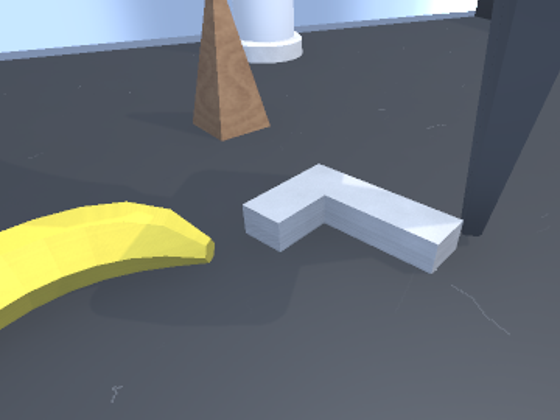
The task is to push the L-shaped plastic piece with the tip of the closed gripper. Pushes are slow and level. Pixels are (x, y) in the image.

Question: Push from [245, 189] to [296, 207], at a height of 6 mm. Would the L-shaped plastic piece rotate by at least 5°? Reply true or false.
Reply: false
